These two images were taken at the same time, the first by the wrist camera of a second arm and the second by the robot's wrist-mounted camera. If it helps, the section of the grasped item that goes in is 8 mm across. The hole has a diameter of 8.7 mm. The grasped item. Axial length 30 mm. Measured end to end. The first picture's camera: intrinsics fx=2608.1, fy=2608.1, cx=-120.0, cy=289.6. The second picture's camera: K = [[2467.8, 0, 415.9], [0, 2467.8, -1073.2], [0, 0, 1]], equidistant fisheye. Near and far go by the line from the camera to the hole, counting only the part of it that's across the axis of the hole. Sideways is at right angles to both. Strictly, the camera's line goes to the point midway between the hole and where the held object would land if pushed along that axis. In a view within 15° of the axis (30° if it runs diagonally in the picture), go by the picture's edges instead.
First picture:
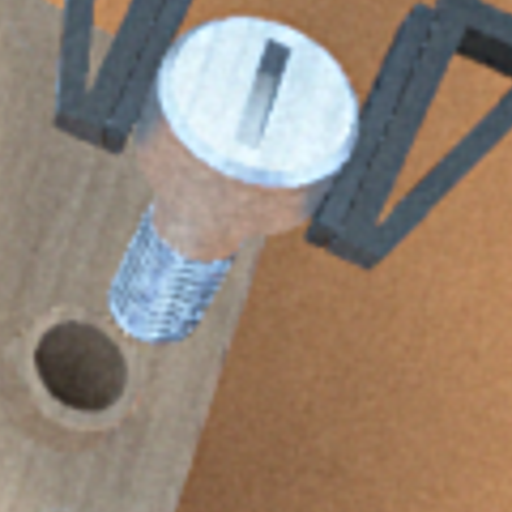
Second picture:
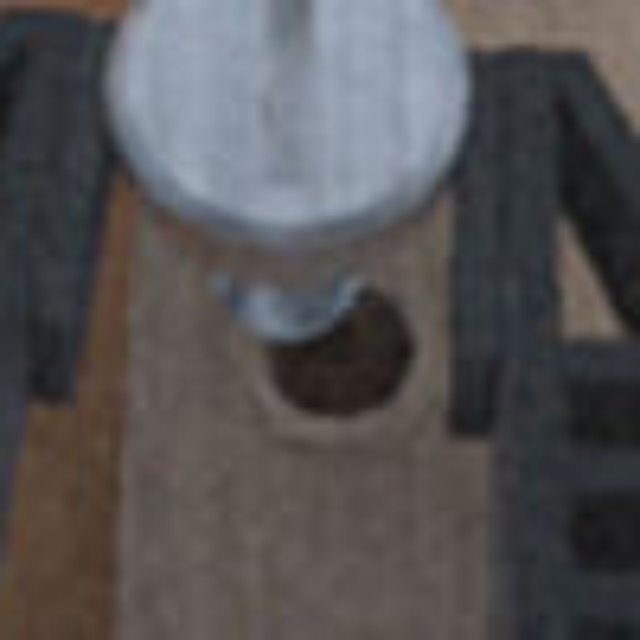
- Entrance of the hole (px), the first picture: [81, 366]
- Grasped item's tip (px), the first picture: [153, 306]
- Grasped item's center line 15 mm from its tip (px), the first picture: [205, 205]
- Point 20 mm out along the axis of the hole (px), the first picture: [177, 262]
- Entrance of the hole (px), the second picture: [339, 350]
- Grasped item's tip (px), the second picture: [284, 271]
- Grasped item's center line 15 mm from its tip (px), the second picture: [286, 183]
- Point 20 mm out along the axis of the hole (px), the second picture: [283, 242]
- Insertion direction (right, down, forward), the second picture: [0.11, 0.76, 0.65]
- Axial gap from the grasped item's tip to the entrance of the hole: 14 mm
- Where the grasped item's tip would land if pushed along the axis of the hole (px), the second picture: [322, 342]
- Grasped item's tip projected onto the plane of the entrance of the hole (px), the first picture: [89, 375]
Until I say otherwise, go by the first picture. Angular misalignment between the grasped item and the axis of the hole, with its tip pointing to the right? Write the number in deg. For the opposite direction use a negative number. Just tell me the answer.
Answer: +9
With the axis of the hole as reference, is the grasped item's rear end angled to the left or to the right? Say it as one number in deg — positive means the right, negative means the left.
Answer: -9
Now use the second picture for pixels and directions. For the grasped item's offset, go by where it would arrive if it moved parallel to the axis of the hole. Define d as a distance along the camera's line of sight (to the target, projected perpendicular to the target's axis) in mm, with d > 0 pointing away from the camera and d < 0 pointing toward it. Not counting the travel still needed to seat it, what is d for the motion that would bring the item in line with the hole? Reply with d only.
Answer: -1
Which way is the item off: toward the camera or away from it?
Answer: Away from the camera, 1 mm.
